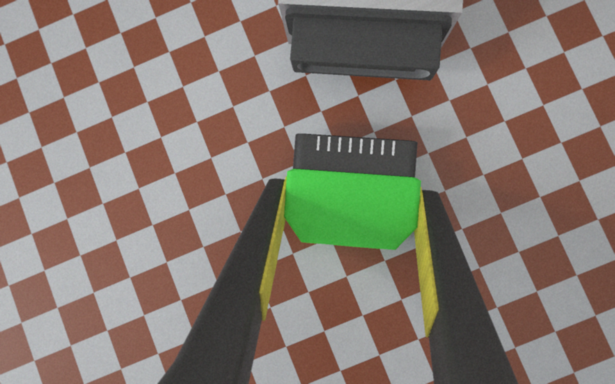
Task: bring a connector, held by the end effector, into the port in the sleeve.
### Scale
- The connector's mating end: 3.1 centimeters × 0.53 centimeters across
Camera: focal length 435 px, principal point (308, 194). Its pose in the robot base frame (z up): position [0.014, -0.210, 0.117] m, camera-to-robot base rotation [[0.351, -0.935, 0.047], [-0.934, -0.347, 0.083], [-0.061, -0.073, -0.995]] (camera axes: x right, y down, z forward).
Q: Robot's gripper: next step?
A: Swing the connector's back end 4° toward the camera, pivoting on its leading end. Shift the connector 7.0 mm toward the camera. Then push it straight in.
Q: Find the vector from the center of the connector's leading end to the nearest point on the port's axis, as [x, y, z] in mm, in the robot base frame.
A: [0.0, -0.2, 7.0]
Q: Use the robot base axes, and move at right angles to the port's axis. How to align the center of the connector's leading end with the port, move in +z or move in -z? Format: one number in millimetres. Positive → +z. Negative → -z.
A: 7.0
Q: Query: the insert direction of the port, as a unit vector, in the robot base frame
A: [0.96, 0.27, 0.00]
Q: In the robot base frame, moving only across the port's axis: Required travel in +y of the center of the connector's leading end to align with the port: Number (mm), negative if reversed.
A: -0.2
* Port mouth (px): (362, 70)
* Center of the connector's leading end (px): (355, 138)
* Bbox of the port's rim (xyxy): [297, 62, 431, 78]
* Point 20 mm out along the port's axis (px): (356, 152)
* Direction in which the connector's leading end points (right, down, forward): [0.07, -1.00, 0.00]
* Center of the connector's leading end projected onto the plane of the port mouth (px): (360, 80)
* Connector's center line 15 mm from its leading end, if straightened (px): (351, 196)
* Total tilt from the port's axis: 4°
